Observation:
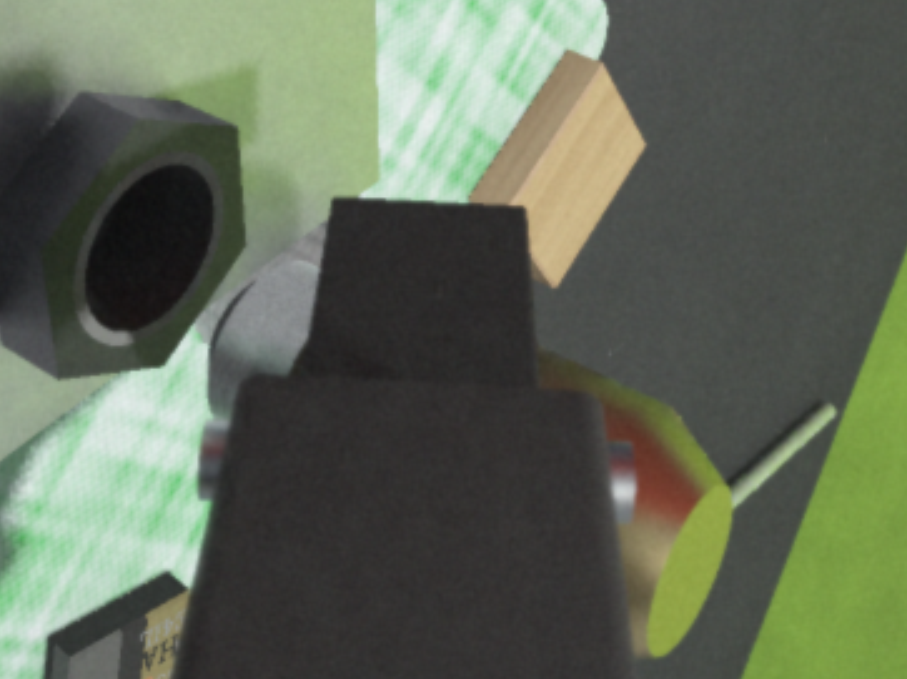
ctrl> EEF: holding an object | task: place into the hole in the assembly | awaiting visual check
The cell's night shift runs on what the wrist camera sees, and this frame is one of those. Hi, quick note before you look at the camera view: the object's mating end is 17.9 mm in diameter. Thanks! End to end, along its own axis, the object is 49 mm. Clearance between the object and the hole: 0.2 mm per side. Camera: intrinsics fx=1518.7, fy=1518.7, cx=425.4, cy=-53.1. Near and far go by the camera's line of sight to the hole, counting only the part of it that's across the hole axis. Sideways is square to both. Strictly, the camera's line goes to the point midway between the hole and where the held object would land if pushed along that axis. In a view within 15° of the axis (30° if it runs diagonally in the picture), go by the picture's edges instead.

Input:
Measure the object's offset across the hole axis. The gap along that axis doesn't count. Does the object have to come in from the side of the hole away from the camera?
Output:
Yes
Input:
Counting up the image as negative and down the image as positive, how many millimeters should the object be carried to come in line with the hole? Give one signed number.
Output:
-3 mm
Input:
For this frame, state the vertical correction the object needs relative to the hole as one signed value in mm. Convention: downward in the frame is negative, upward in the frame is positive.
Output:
+3 mm
